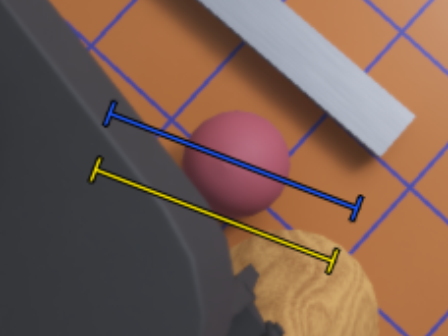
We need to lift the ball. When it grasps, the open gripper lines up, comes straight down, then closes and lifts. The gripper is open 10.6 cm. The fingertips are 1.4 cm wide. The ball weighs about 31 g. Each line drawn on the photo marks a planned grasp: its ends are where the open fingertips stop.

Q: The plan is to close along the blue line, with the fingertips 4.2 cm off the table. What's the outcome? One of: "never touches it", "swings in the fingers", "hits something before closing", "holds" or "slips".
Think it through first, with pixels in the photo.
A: Open fingertips: (109, 113) and (356, 208)
Way in: clear.
The fingers overlap it by 0.4 cm from their tips.
They meet a corner or a slope.
That's too steep for friction to hold.
Answer: slips
